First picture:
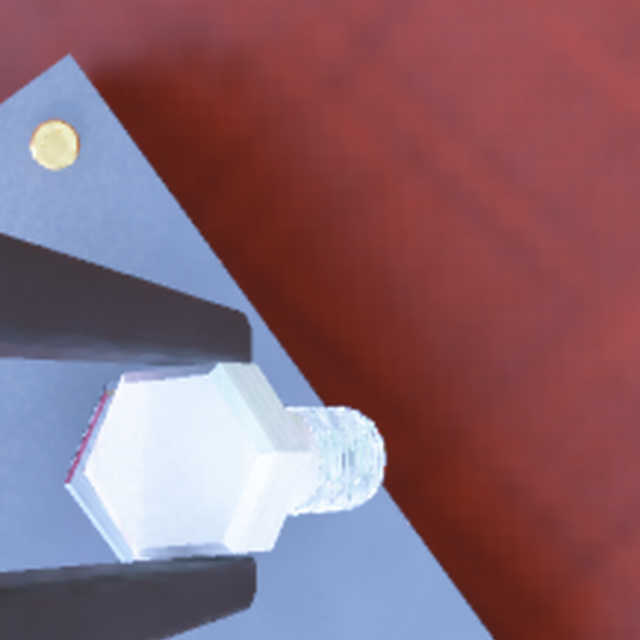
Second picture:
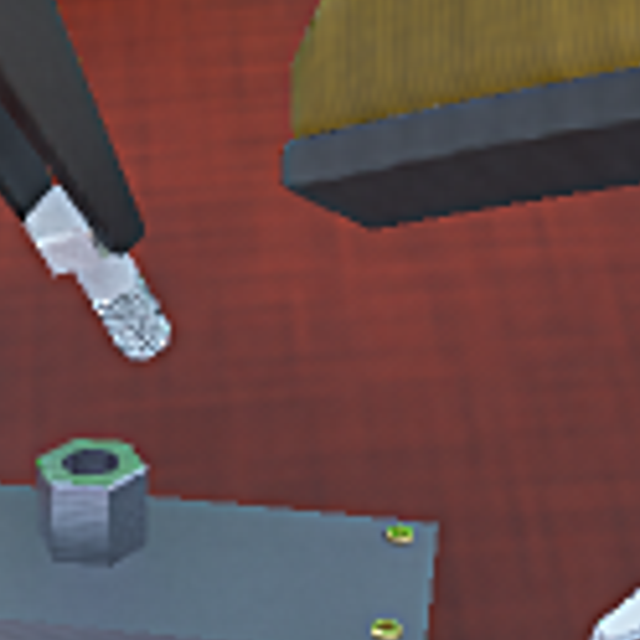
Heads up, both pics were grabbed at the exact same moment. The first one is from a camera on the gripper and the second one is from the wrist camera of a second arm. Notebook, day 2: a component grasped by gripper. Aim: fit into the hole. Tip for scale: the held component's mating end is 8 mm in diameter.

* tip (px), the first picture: (339, 459)
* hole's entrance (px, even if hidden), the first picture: (165, 473)
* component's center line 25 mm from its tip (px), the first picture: (185, 462)
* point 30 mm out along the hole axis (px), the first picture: (170, 512)
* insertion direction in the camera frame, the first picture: [-0.04, -0.09, 1.00]
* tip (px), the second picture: (147, 340)
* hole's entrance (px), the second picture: (91, 462)
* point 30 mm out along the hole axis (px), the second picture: (86, 267)
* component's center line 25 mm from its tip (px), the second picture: (72, 215)
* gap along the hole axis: 1.44 cm
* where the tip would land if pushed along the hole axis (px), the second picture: (147, 428)
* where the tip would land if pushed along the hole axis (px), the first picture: (325, 444)
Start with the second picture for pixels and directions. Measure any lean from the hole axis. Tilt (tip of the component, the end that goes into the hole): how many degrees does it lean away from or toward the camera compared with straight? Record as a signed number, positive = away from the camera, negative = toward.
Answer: 17°
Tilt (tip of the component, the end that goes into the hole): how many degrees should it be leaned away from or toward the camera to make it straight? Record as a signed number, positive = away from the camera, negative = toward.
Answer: -17°
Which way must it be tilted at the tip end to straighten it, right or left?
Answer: left
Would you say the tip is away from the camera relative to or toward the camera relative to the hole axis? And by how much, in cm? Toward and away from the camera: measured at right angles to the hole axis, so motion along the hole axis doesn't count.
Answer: away, 1.02 cm
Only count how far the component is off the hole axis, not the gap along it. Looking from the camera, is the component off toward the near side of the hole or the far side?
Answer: Far side
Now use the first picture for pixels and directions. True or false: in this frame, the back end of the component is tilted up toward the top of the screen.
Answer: True
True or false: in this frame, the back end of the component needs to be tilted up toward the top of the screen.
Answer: False
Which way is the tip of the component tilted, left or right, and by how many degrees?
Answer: Right, 29 degrees
